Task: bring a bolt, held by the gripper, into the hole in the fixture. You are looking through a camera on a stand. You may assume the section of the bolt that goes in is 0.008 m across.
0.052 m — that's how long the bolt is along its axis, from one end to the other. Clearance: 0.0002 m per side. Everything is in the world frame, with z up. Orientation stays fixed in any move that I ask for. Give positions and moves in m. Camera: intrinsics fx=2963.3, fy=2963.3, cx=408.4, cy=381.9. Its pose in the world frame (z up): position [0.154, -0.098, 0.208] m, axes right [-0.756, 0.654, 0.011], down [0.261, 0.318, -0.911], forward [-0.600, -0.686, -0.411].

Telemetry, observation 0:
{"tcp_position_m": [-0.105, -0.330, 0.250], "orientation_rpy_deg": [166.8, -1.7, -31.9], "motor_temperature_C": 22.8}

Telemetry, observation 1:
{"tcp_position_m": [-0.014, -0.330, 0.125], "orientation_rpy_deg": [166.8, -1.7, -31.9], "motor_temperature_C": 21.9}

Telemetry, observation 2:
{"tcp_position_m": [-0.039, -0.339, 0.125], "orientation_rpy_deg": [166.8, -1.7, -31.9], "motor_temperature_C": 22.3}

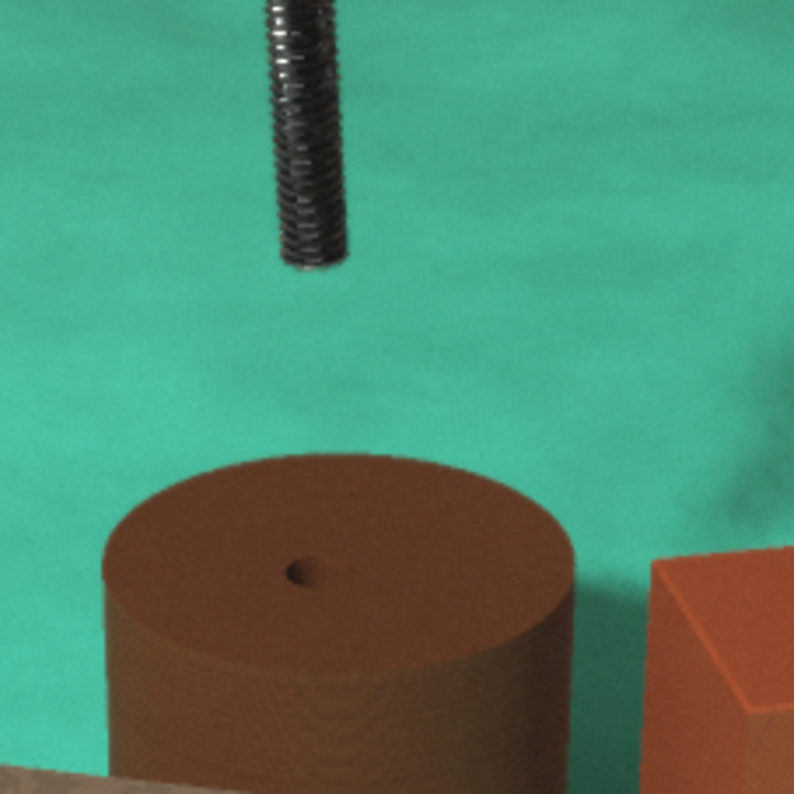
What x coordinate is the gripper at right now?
-0.039 m
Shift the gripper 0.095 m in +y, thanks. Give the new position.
[-0.039, -0.244, 0.125]
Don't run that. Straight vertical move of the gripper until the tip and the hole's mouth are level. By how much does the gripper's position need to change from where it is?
[0.000, 0.000, -0.040]
